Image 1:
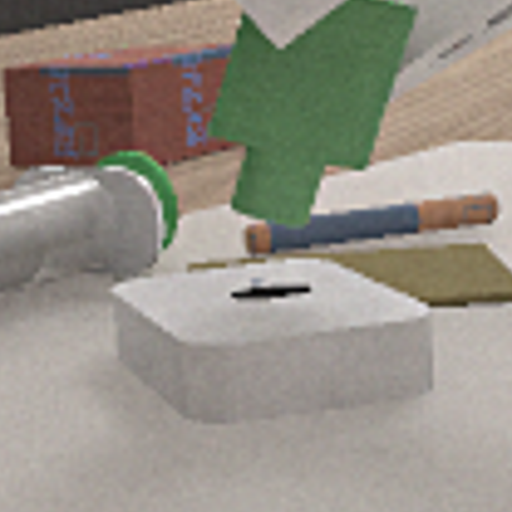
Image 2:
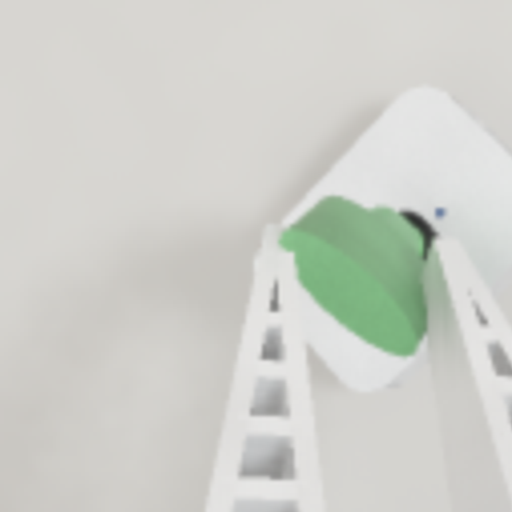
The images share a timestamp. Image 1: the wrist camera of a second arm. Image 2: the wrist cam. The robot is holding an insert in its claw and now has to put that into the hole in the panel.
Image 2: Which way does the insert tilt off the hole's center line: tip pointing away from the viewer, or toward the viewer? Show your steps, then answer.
Tip at [391, 236]
30 mm back along its center line: [354, 284]
If it were straight, that would be at [323, 222]
The difference has a component of 39.7 px toward the viewer
At about 6.33 px/mm, that's 39.7 / 6.33 = 6.3 mm
Its tail end leans asin(6.3 / 30) = 12° that way, so its tip points away from the viewer
Answer: Away

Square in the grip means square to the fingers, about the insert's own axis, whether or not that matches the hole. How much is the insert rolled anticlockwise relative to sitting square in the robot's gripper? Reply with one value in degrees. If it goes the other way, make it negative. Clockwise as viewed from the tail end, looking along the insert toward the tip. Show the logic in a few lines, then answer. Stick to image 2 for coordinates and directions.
Across its tip, its midline runs from [366, 213] to [416, 259]
Square in the fingers, that would run from [358, 230] to [425, 242]
So it's rolled about 34° clockwise
Answer: -34

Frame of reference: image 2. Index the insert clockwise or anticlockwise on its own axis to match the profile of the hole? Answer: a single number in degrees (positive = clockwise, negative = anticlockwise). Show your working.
Across its tip, its midline runs from [366, 213] to [416, 259]
Matched to the hole, that would run from [366, 213] to [416, 259]
So it's rolled about 0°
Answer: 0

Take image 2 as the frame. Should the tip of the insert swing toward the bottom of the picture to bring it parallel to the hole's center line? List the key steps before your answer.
Tip at [391, 236]
30 mm back along its center line: [354, 284]
If it were straight, that would be at [323, 222]
The difference has a component of 54.0 px toward the bottom of the picture
At about 6.76 px/mm, that's 54.0 / 6.76 = 8.0 mm
Its tail end leans asin(8.0 / 30) = 15° that way, so its tip points toward the top of the picture
Answer: Yes

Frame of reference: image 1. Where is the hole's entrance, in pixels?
[271, 292]

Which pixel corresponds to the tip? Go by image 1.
[267, 216]

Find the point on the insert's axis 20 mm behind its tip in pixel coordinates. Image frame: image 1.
[307, 87]

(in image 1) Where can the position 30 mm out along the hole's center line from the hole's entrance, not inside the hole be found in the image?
[260, 94]

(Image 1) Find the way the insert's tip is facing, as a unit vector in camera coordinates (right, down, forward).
[-0.25, 0.93, 0.28]

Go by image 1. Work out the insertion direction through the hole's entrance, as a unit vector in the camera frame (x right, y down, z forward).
[0.09, 0.96, 0.25]

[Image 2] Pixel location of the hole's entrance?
[413, 240]

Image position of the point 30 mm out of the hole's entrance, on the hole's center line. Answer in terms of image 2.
[352, 227]

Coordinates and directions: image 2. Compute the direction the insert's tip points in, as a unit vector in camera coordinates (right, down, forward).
[0.32, -0.28, 0.90]

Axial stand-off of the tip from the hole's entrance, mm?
11.6 mm

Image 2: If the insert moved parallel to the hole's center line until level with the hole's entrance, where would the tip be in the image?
[413, 240]

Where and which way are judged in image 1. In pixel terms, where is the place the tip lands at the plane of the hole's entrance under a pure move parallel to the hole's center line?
[272, 292]

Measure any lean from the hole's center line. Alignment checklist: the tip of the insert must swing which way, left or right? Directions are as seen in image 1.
right

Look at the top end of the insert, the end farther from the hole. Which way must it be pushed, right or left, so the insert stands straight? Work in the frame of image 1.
Left
